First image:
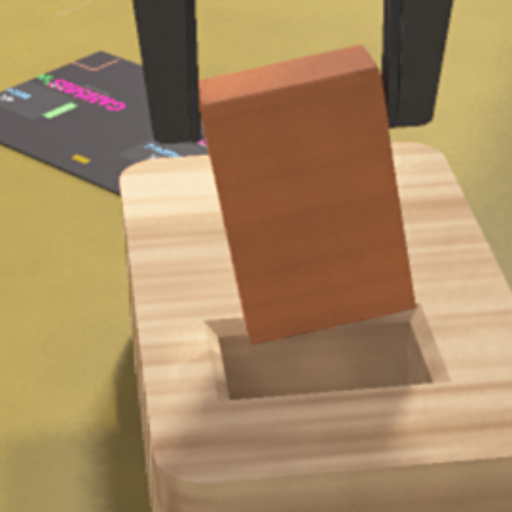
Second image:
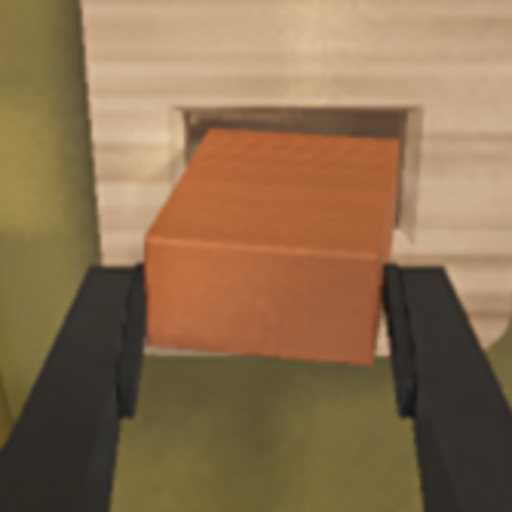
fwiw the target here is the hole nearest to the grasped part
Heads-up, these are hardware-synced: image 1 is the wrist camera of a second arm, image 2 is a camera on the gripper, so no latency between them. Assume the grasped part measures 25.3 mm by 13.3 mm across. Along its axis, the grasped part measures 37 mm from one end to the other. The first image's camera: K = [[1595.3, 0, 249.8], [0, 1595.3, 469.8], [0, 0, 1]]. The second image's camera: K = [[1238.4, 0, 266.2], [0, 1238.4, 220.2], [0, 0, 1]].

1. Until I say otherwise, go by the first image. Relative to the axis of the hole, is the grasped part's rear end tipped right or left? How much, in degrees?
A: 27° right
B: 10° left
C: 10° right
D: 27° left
B
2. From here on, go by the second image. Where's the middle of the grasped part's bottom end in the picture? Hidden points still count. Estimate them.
(303, 180)
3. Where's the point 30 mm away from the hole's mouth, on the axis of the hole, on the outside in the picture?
(299, 302)
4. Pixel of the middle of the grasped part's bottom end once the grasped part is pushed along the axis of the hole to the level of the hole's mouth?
(302, 161)
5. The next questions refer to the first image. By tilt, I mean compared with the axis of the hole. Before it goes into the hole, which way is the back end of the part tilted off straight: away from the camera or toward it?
The back end is tilted 6° away from the camera.
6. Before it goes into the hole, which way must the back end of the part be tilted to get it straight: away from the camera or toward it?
The back end must be tilted 6° toward the camera.
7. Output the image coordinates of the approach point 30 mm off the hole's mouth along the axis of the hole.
(325, 171)
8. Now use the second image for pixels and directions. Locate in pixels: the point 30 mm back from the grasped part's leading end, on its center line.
(268, 275)
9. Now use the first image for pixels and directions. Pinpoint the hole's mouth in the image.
(323, 350)
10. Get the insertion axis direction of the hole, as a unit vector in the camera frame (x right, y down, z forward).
[0.02, 0.80, 0.60]
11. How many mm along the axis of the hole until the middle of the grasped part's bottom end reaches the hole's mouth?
5 mm
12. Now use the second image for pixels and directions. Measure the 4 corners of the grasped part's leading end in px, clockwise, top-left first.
(213, 130), (396, 142), (391, 229), (214, 216)
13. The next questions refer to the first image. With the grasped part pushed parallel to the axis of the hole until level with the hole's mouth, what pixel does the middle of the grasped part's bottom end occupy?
(327, 339)
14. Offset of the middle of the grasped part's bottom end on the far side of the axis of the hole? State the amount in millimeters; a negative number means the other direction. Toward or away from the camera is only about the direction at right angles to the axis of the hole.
+3
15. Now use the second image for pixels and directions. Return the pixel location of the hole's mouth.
(294, 179)
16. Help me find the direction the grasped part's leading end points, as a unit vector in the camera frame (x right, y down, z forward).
[0.16, -0.39, 0.91]
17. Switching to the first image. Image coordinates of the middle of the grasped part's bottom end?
(327, 310)
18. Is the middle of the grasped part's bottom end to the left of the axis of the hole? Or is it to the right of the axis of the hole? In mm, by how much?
right, 1 mm
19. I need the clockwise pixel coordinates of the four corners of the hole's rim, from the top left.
(216, 325), (410, 310), (435, 375), (230, 392)
